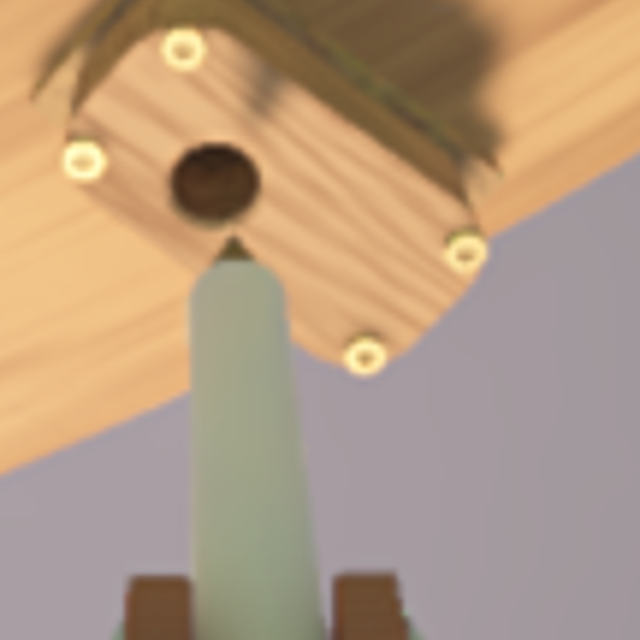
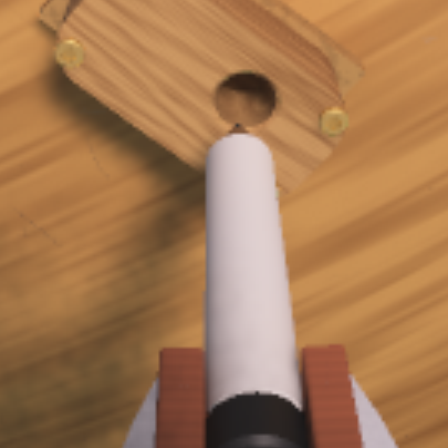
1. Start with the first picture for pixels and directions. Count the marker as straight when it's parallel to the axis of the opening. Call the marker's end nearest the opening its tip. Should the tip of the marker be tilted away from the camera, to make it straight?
Yes

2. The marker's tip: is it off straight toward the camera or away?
Toward, by 2°.

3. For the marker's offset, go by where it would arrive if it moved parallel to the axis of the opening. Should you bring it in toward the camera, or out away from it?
In toward the camera

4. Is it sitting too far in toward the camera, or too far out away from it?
Too far out away from it

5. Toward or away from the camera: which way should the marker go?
Toward the camera

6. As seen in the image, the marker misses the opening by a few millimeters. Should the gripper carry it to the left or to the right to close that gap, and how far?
To the left, 2.2 mm

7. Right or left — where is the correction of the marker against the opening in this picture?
Left
